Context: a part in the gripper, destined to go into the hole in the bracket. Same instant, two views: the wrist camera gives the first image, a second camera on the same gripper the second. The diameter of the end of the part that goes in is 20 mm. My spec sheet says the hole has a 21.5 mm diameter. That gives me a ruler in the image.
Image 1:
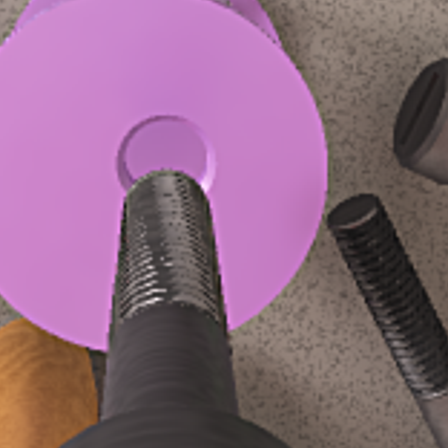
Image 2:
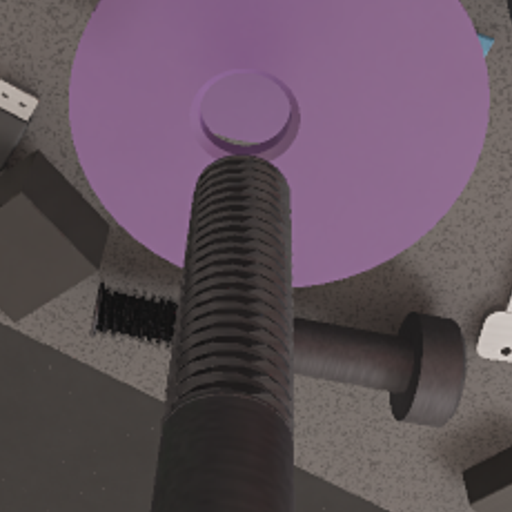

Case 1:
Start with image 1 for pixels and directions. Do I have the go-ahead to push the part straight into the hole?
Not yet. Swing the part's back end 2 degrees away from the camera, pivoting on its tip. Shift the part 0.7 mm away from the camera. Then guide it straight in.
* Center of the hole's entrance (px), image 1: (166, 163)
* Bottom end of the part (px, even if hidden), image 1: (166, 211)
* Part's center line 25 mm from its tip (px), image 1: (167, 256)
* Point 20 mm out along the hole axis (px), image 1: (167, 193)
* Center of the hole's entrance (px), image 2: (244, 118)
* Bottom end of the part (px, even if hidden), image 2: (242, 193)
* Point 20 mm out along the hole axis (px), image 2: (243, 161)
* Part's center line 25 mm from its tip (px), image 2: (237, 269)
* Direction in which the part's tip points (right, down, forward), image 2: [0.07, -0.52, 0.85]
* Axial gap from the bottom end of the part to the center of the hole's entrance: 31.7 mm
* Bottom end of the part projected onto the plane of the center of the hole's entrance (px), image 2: (244, 121)
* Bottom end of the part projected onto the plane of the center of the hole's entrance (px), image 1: (165, 161)
